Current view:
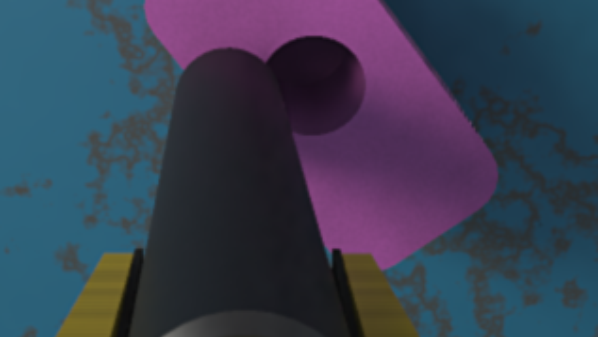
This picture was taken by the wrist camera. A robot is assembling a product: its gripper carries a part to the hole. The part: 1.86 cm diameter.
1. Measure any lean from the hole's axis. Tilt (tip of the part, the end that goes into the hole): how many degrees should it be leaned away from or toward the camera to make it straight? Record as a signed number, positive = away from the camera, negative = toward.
-6.1°
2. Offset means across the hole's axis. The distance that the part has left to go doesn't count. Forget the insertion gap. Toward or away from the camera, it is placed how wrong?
Too much toward the camera
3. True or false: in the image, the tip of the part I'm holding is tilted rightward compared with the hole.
False
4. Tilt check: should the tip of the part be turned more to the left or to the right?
right
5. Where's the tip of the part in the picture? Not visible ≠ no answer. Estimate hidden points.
(227, 97)
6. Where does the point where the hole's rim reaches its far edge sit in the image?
(317, 135)
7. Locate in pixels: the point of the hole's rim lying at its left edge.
(259, 91)
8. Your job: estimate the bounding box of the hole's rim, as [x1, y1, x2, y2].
[259, 35, 365, 135]
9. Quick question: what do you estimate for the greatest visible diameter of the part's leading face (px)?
91 px
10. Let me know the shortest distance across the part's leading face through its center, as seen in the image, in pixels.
88 px
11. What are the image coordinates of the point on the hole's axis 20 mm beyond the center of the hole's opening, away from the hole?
(322, 129)
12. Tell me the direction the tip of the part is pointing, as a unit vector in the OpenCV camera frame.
[-0.02, -0.11, 0.99]
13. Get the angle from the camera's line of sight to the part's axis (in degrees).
14.8°
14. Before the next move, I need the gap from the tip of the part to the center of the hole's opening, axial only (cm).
0.58 cm
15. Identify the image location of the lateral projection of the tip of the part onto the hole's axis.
(315, 97)
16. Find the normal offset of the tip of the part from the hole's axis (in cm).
1.55 cm
